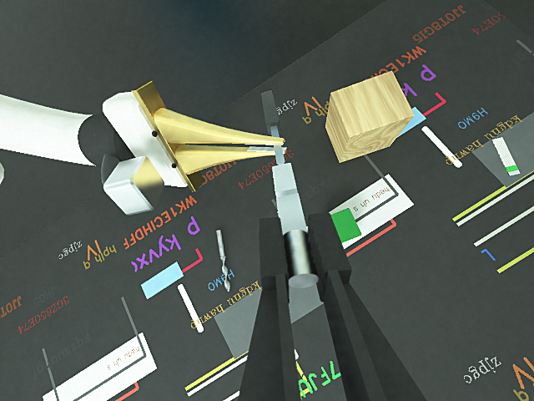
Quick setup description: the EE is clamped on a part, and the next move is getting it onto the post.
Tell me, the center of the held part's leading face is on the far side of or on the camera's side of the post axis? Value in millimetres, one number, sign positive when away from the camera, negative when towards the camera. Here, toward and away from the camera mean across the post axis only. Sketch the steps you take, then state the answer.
Leading end at (282, 171), post at (281, 166)
Gap along the axis ≈ 9.1 mm
Pushed straight on, it lands at (281, 163)
Its miss has a component of 3.1 px towards the camera
Scale that way ≈ 1.27 px/mm
Offset = 3.1 / 1.27 = 2.4 mm
So: -2.4
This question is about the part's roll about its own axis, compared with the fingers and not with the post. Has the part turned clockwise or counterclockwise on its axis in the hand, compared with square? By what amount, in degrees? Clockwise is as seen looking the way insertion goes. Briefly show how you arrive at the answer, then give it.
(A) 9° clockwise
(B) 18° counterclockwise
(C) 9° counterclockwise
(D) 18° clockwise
Across its leading end, its midline runs from (273, 174) to (292, 169)
Square in the fingers, that would run from (273, 172) to (292, 171)
So it's rolled about 9° counterclockwise
So: C
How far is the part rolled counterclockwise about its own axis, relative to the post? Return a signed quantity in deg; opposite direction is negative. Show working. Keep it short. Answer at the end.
Across its leading end, its midline runs from (273, 174) to (292, 169)
Matched to the post, that would run from (273, 174) to (292, 169)
So it's rolled about 0°
So: 0
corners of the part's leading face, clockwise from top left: (271, 166), (290, 162), (293, 177), (275, 181)
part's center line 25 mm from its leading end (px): (287, 199)
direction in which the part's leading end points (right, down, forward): [-0.05, -0.68, 0.73]
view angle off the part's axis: 37°
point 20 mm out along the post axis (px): (285, 185)
